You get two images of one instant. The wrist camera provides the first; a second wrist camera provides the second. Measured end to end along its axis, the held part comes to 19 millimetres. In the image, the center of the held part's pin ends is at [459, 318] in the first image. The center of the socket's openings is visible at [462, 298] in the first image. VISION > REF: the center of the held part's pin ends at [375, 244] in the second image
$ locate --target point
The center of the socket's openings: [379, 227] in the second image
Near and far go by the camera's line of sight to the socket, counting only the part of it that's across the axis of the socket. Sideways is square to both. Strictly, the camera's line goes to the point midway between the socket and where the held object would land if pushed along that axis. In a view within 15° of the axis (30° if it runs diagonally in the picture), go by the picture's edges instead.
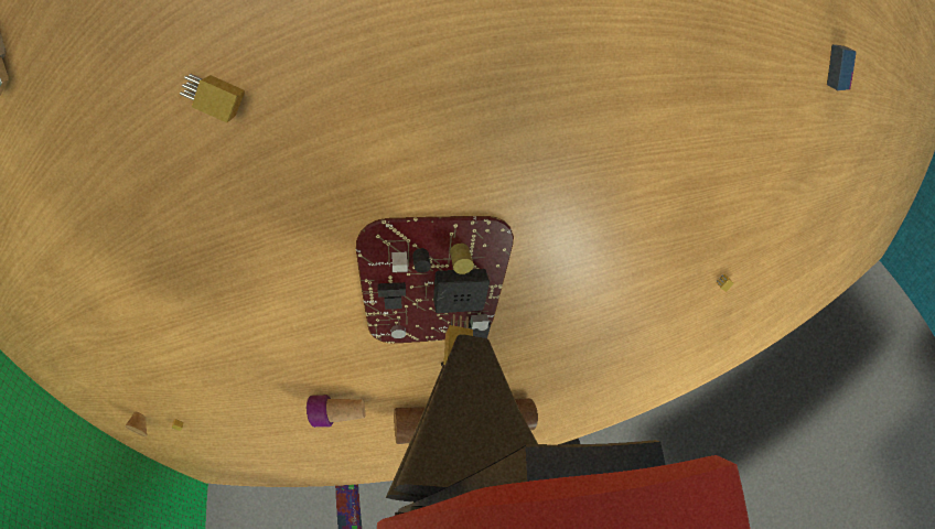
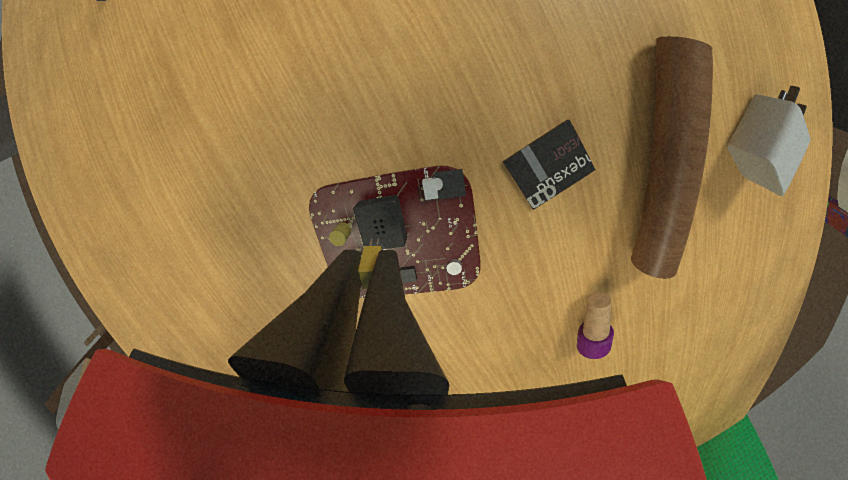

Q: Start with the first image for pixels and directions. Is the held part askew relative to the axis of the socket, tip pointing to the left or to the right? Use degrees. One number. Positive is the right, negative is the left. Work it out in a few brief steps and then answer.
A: Tip at [459, 318]
10 mm back along its center line: [458, 340]
If it were straight, that would be at [464, 340]
The difference has a component of 5.5 px to the left
At about 2.82 px/mm, that's 5.5 / 2.82 = 2.0 mm
Its rear end leans asin(2.0 / 10) = 12° that way, so its tip points to the right
=> 12
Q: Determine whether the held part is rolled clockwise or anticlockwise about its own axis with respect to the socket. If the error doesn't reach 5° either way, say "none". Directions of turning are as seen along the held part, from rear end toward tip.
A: clockwise
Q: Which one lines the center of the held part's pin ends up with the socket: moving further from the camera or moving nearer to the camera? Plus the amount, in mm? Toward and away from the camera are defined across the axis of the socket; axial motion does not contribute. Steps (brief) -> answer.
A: The first image: tip at [459, 318], socket at [462, 298]
The second image: tip at [375, 244], socket at [379, 227]
Let g be the gap along the axis, d the offset away from the first image's camera, and s the offset to the right in the first image
s ≈ -2.7 mm
In the first image it looks 7.2 mm out along the axis: 0.76 g + 0.65 d + 0.01 s = 7.2
In the second image it looks 6.5 mm out along the axis: 0.47 g - 0.69 d - 0.55 s = 6.5
Solving: g = 9.9 mm, d = -0.5 mm
=> further, 0.5 mm
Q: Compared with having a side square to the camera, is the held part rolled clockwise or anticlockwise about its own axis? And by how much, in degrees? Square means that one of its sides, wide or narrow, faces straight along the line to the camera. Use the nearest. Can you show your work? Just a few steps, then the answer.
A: Across its tip, its midline runs from [452, 316] to [466, 319]
Square to the camera, that would run from [451, 318] to [467, 318]
So it's rolled about 15° clockwise
=> clockwise, 15°
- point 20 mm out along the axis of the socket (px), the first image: [471, 339]
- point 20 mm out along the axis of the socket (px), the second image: [367, 251]
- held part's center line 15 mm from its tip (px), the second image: [370, 272]
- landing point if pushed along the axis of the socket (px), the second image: [381, 233]
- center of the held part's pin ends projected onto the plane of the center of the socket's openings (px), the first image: [455, 298]
